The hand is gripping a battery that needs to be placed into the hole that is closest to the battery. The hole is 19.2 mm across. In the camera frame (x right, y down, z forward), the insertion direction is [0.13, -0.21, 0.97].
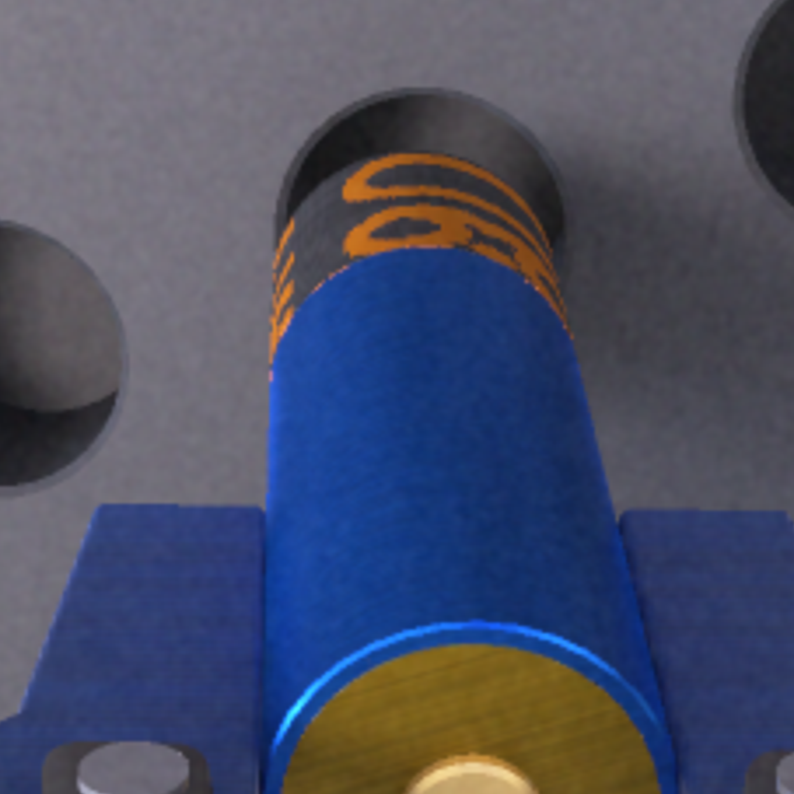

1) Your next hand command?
Swing the battery's tail end 7.1° left and 5.8° up in the image, pivoting on its tip. Shift the battery 1 mm up in the image. Then guide it straight in.
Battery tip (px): (413, 281)
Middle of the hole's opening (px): (423, 235)
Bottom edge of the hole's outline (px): (422, 370)
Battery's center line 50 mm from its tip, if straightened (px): (324, 549)
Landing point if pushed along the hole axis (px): (423, 251)
